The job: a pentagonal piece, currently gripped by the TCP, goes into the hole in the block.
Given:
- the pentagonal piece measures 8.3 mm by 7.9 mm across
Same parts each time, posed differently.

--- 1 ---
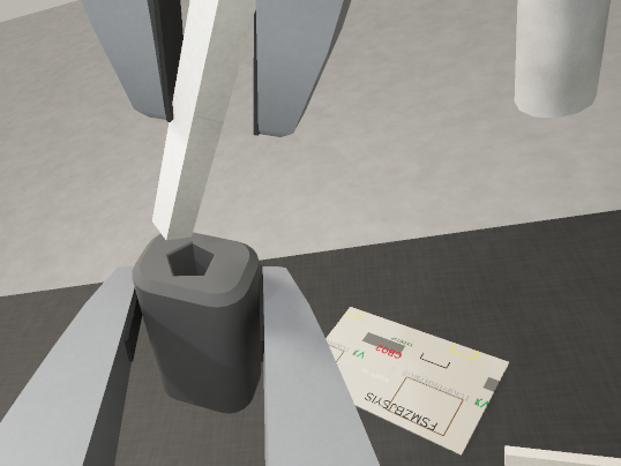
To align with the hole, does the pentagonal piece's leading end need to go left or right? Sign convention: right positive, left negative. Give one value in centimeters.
0.21
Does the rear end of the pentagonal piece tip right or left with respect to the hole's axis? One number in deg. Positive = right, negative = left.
14
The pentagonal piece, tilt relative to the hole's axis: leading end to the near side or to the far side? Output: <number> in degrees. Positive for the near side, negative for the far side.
-13

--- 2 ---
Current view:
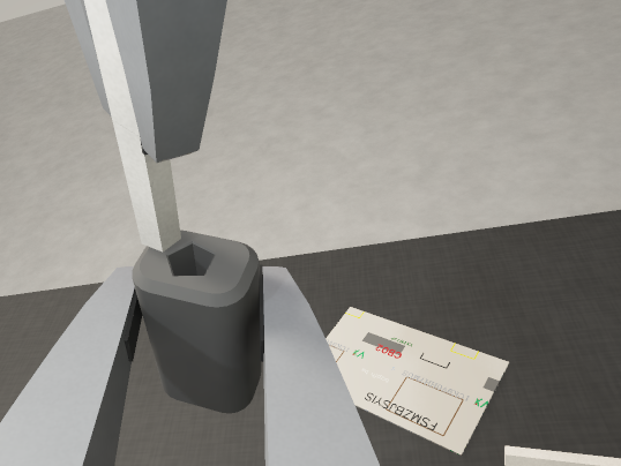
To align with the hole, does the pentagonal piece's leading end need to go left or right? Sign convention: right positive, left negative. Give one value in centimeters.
0.52
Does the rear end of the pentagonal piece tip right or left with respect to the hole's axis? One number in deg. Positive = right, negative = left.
1
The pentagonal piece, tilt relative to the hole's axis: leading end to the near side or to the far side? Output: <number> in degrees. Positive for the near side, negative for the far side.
-7

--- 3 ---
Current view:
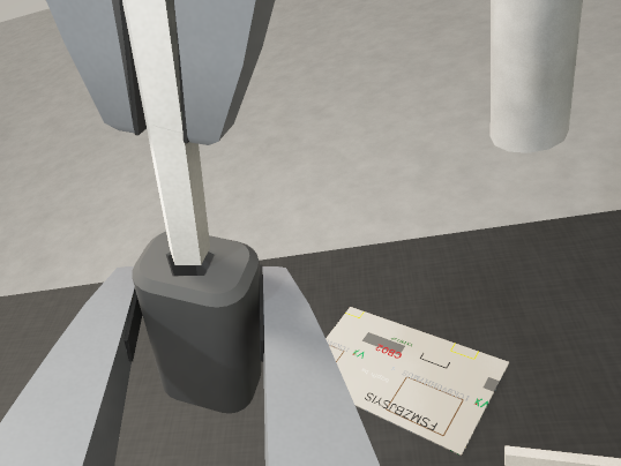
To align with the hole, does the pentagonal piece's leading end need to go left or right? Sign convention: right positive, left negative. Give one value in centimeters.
0.00
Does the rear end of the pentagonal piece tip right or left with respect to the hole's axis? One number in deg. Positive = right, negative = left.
0
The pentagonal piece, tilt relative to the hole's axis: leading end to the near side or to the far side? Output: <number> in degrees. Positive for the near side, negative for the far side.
0

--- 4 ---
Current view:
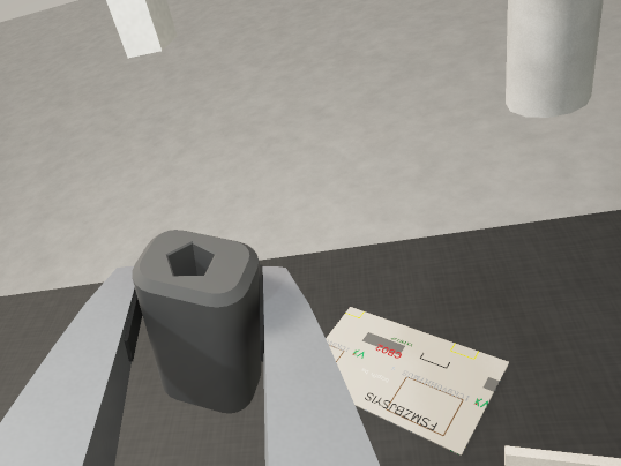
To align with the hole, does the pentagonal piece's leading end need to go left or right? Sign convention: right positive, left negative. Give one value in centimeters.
0.12
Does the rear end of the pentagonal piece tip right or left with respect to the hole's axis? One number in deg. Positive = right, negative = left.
-10
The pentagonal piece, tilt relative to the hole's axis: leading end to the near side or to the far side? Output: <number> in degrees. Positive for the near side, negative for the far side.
6

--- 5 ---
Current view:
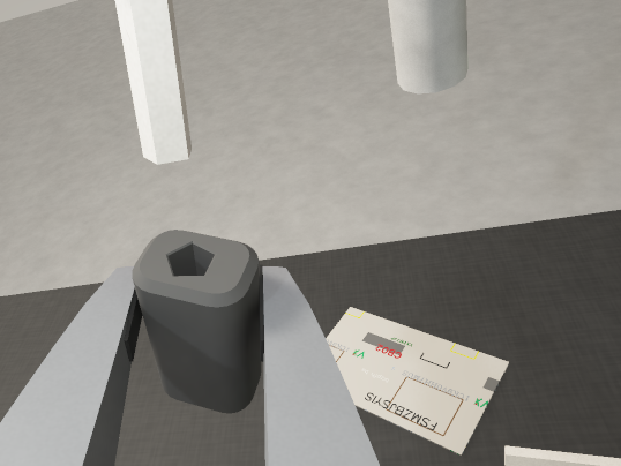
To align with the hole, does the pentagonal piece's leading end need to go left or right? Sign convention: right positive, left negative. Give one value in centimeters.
0.09
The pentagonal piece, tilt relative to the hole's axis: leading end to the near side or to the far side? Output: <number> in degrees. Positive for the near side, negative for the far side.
15

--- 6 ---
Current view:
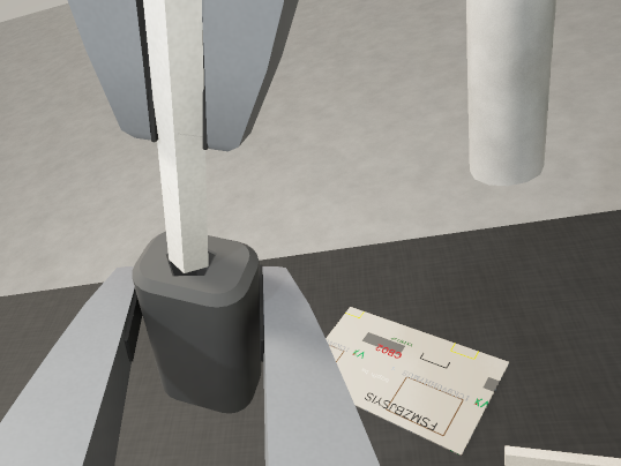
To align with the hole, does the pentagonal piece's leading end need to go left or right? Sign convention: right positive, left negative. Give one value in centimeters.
0.00
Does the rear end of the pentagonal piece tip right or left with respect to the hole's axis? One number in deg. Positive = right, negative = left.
4
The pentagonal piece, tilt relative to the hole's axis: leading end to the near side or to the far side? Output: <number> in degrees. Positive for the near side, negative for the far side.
0

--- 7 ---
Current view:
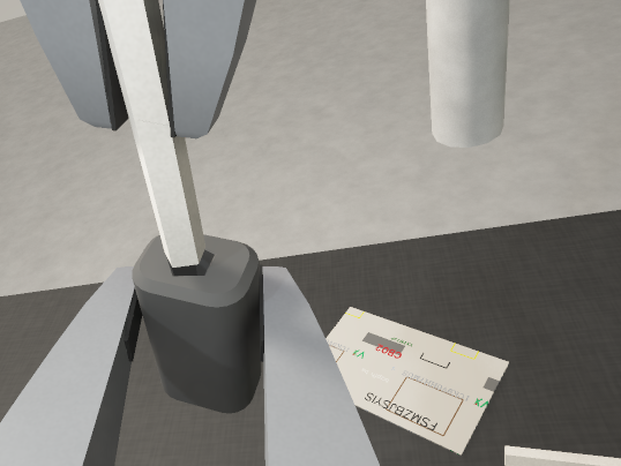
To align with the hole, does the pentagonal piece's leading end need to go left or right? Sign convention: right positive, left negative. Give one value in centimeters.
0.09
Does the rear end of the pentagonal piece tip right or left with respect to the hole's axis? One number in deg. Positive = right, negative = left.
-3
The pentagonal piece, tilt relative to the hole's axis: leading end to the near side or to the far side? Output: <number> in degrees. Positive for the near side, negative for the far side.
3

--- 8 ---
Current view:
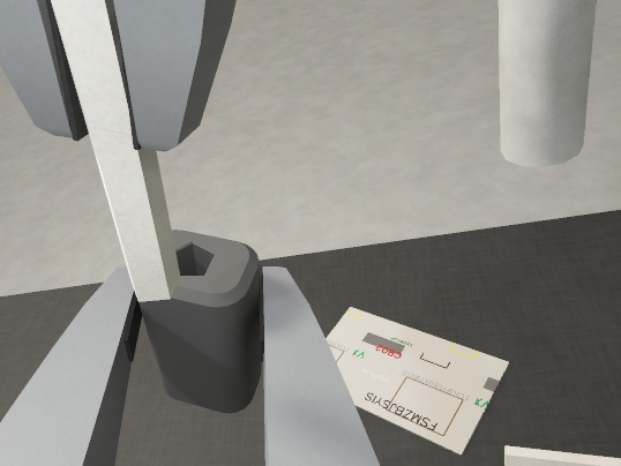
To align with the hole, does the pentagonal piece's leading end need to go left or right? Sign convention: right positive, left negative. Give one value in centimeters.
0.71
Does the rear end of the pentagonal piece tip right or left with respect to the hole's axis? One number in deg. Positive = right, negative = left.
0
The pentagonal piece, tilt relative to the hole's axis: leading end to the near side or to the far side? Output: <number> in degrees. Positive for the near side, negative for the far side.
2
